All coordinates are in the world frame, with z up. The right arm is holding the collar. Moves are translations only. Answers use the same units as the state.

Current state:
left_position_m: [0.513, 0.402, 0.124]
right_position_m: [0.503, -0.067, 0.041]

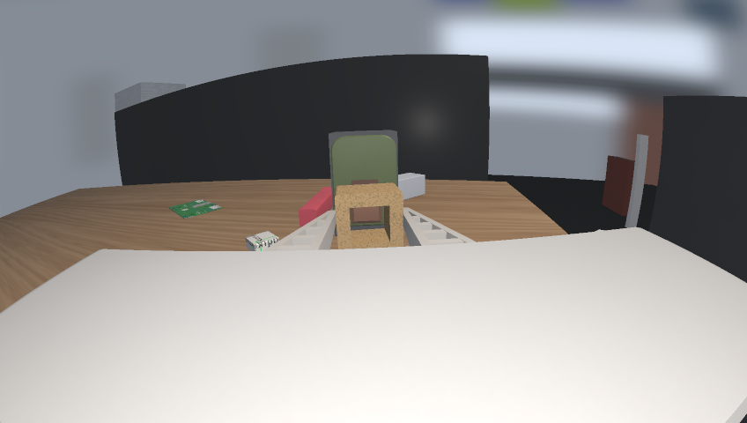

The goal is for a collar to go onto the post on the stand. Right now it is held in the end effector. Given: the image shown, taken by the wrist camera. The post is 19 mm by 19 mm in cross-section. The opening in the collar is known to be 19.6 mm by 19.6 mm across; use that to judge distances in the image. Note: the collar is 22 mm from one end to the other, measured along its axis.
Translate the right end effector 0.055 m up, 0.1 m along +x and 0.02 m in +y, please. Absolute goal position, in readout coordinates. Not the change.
[0.603, -0.047, 0.096]
